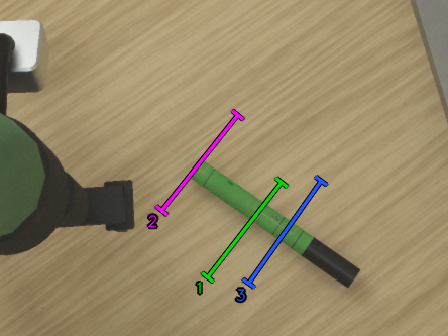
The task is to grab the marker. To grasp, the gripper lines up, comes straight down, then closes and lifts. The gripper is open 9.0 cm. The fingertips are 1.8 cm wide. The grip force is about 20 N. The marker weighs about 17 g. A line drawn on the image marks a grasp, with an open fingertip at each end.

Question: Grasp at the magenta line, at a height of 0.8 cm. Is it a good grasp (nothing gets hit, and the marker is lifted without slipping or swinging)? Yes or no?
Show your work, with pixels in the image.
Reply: Open fingertips: [161, 210] and [237, 115]
Way in: clear.
The fingers overlap it by 0.8 cm from their tips.
Width at the pads: 1.5 cm
Once gripped, the pads press on it about 5° from head-on.
Weight: about 17 g
Center of mass: [273, 222], 6.7 cm horizontally from the middle of where it's gripped
The pads can hold that.
Answer: Yes
